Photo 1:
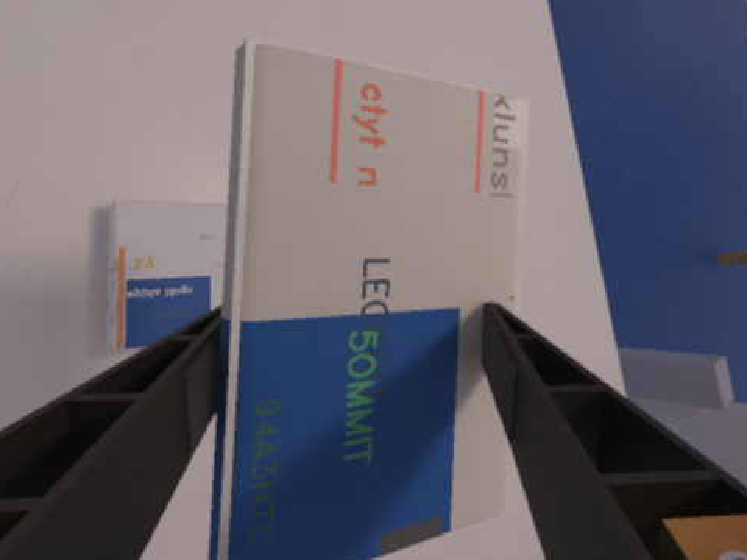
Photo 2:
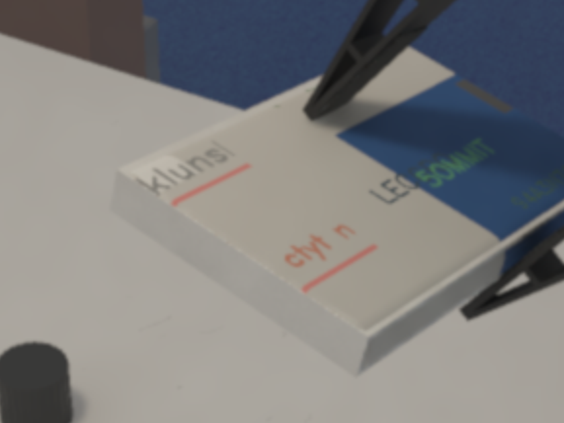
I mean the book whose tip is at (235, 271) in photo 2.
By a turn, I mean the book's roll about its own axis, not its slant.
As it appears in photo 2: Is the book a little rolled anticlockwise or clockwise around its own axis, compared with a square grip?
anticlockwise
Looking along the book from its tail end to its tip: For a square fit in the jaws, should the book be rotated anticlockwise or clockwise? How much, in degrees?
25 degrees anticlockwise
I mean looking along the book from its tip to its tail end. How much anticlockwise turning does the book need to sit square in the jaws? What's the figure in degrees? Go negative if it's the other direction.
-25
